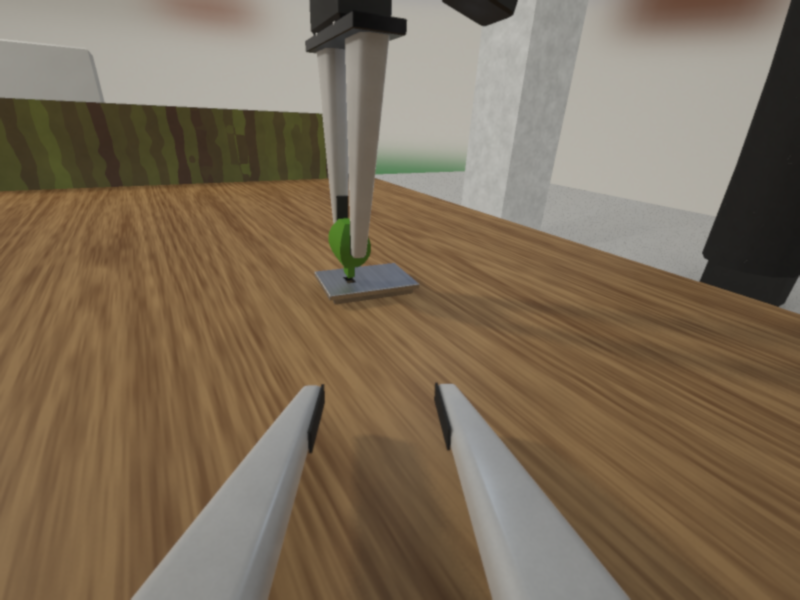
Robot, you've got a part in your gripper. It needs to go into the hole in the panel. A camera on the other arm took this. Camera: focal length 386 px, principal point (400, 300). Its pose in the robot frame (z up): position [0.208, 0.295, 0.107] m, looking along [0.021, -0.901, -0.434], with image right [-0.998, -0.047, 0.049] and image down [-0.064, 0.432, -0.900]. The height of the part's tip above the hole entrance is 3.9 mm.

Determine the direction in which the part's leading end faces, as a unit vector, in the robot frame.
[0.00, 0.00, -1.00]
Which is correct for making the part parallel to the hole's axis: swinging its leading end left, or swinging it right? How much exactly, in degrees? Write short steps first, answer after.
Leading end at (349, 275)
30 mm back along its center line: (349, 229)
If it were straight, that would be at (349, 229)
The difference has a component of 0.0 px left
At about 1.64 px/mm, that's 0.0 / 1.64 = 0.0 mm
Its top leans asin(0.0 / 30) = 0° that way
Answer: 0°
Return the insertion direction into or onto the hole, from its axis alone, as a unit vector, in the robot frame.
[0.00, 0.00, -1.00]
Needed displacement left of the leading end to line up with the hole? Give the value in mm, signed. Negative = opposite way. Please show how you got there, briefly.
Leading end at (349, 275), hole at (349, 279)
Gap along the axis ≈ 3.9 mm
Pushed straight in, it lands at (349, 280)
Its miss has a component of 0.2 px left
Scale that way ≈ 1.54 px/mm
Offset = 0.2 / 1.54 = 0.1 mm
Answer: -0.1
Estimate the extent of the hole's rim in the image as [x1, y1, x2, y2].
[342, 276, 356, 283]
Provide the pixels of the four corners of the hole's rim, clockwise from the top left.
(342, 277), (351, 276), (356, 282), (347, 283)
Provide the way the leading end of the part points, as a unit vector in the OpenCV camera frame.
[-0.05, 0.90, 0.43]
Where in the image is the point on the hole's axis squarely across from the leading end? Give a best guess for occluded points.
(349, 274)
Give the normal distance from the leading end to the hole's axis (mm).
1.6
